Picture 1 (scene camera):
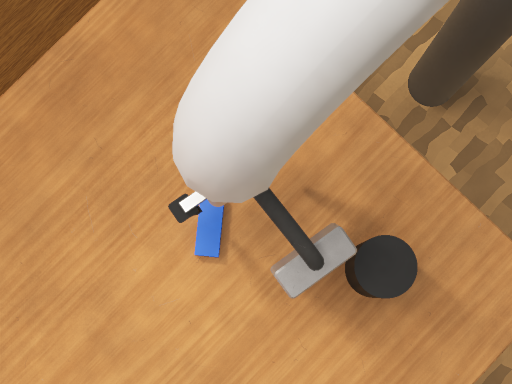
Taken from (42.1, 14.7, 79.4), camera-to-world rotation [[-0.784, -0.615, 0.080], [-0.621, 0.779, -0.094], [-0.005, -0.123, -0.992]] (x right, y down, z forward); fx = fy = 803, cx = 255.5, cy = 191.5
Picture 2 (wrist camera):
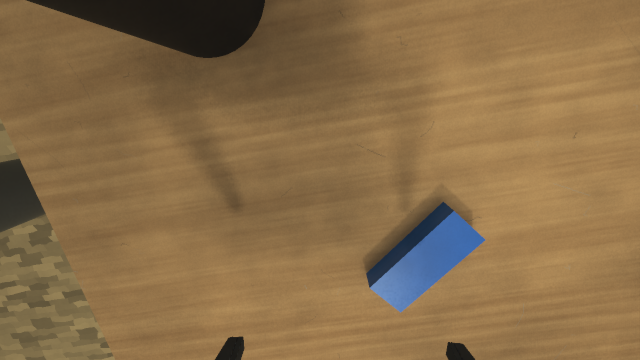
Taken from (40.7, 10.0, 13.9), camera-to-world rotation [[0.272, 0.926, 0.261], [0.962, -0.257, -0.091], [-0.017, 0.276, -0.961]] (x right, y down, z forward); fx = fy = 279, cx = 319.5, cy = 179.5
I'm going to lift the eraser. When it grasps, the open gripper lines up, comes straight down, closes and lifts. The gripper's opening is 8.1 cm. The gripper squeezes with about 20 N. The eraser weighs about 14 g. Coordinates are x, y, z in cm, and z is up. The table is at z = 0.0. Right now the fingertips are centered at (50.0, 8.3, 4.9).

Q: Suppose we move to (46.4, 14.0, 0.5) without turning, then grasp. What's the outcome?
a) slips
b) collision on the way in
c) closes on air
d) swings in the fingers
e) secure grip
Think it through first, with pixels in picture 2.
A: Open fingertips: (350, 189) and (512, 192)
Their height above the table: 0.5 cm
Way in: clear.
Between the pads: nothing. They close 0.4 cm to the side of it.
Answer: c
